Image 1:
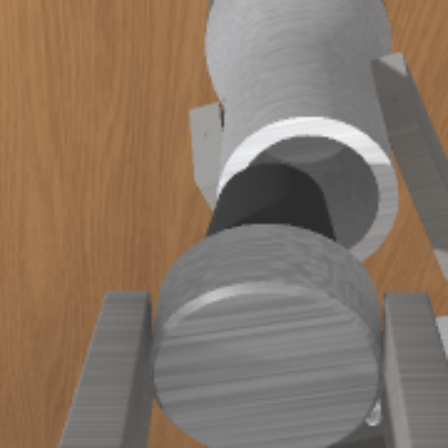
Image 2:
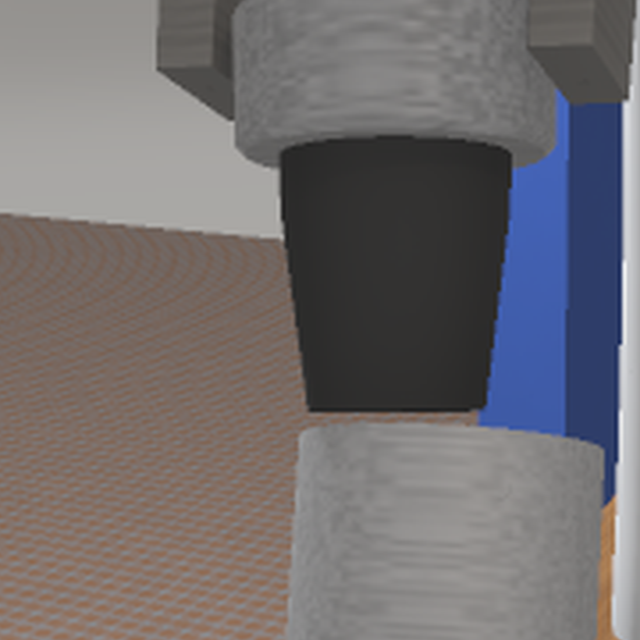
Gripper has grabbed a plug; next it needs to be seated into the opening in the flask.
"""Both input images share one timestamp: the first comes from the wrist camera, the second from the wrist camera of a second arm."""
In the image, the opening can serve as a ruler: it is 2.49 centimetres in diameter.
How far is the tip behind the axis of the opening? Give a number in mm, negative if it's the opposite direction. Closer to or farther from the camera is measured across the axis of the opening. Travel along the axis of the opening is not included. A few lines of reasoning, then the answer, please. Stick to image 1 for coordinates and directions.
Image 1: tip at (271, 208), opening at (308, 200)
Image 2: tip at (396, 411), opening at (452, 444)
Let g be the gap along the axis, d the offset away from image 1's camera, and s the offset to the right in image 1
s ≈ -6.3 mm
In image 1 it looks 1.1 mm out along the axis: 0.46 g + 0.89 d + 0.03 s = 1.1
In image 2 it looks 3.2 mm out along the axis: 0.99 g + 0.11 d + 0.03 s = 3.2
Solving: g = 3.5 mm, d = -0.3 mm
=> -0.3

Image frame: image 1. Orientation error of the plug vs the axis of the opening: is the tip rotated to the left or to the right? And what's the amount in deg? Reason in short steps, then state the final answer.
Tip at (271, 208)
30 mm back along its center line: (268, 323)
If it were straight, that would be at (272, 301)
The difference has a component of 5.2 px to the left
At about 6.67 px/mm, that's 5.2 / 6.67 = 0.8 mm
Its back end leans asin(0.8 / 30) = 2° that way, so its tip points to the right
=> Right, 2 degrees

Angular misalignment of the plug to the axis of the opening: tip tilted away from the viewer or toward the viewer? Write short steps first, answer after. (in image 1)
Tip at (271, 208)
30 mm back along its center line: (268, 323)
If it were straight, that would be at (272, 301)
The difference has a component of 22.3 px away from the viewer
At about 5.68 px/mm, that's 22.3 / 5.68 = 3.9 mm
Its back end leans asin(3.9 / 30) = 7° that way, so its tip points toward the viewer
=> Toward
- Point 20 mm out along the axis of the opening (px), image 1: (311, 257)
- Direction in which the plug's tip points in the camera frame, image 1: [0.01, -0.54, 0.84]
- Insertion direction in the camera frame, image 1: [-0.01, -0.42, 0.91]
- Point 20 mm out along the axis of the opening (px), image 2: (462, 255)
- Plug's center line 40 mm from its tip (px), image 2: (394, 31)
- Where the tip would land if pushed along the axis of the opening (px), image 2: (394, 443)
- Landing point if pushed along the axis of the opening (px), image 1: (271, 199)
